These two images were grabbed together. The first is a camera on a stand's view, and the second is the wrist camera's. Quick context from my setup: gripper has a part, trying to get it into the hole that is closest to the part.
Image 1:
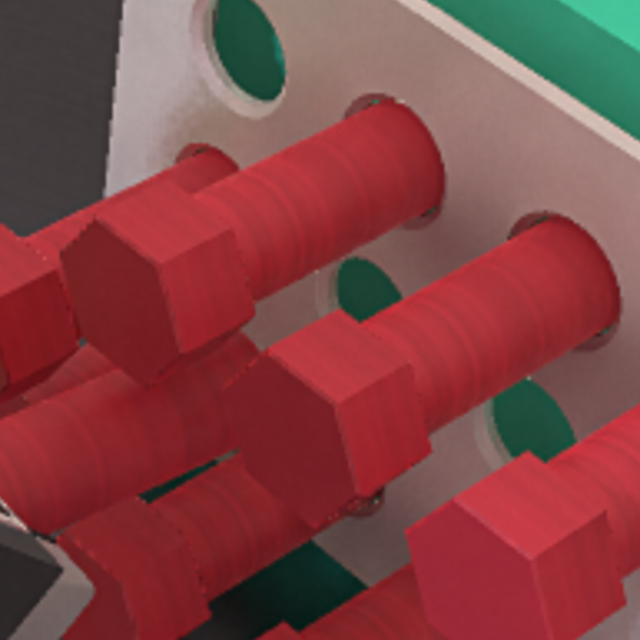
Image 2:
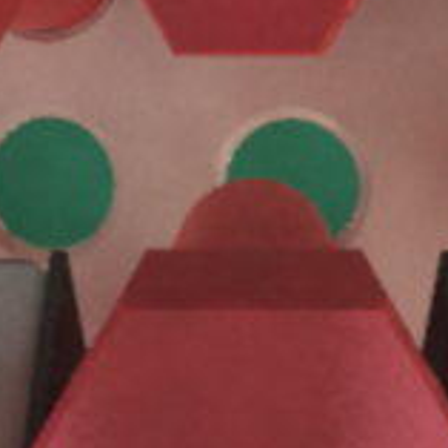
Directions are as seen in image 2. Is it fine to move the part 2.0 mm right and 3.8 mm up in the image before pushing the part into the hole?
No. Swing the part's back end 6° left, pivoting on its tip. Then make that move, and slide it straight in.

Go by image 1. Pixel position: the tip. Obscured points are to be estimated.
[241, 380]

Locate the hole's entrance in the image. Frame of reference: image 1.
[364, 316]

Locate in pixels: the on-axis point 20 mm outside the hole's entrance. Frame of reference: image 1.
[274, 367]

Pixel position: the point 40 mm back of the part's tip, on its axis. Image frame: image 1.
[22, 478]

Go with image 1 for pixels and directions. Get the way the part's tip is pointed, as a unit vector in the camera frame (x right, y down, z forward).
[0.80, -0.34, 0.49]

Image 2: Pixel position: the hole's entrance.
[291, 188]

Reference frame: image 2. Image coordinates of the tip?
[253, 258]

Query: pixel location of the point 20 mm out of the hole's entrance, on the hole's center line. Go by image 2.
[279, 211]

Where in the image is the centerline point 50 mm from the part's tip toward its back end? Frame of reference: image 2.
[253, 392]

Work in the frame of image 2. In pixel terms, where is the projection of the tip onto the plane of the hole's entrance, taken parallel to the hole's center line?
[276, 216]

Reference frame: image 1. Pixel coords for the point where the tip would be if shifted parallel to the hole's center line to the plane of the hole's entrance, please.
[376, 305]
